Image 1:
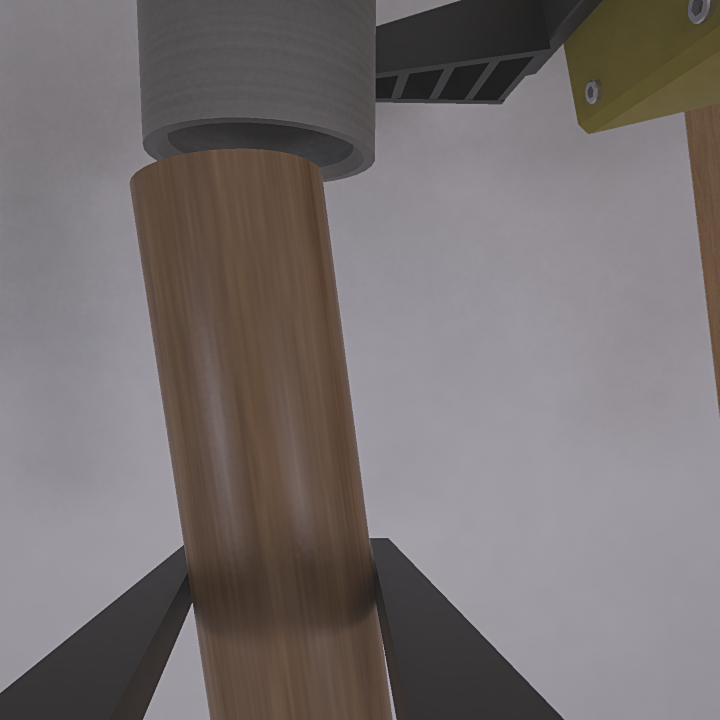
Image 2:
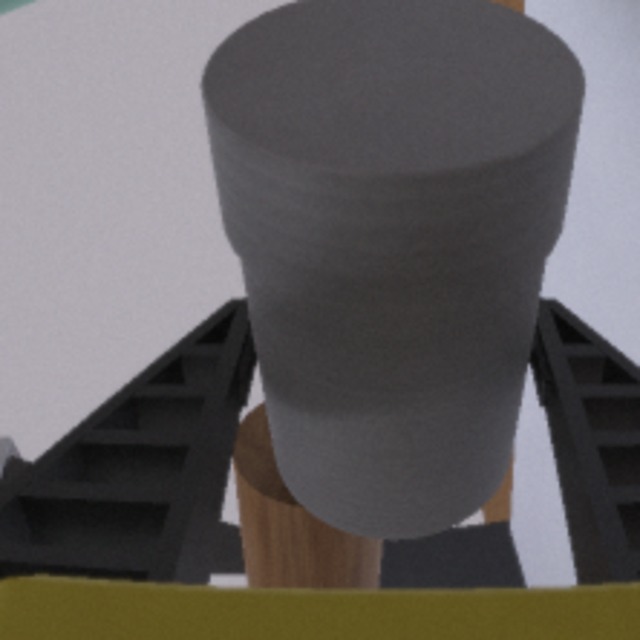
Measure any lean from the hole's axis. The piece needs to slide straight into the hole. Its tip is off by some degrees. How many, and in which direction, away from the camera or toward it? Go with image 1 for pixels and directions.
5 degrees, away from the camera.

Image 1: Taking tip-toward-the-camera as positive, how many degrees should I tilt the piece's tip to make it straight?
5 degrees

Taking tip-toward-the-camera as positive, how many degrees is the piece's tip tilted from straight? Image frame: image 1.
-5 degrees

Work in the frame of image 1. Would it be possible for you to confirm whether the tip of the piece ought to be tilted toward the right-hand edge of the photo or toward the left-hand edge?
It ought to be tilted toward the right-hand edge.

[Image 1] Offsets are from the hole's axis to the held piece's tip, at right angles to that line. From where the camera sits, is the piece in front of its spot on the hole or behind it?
in front

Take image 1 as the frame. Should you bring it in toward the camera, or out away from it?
Out away from it

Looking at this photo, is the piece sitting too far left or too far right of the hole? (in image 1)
It's sitting too far left.
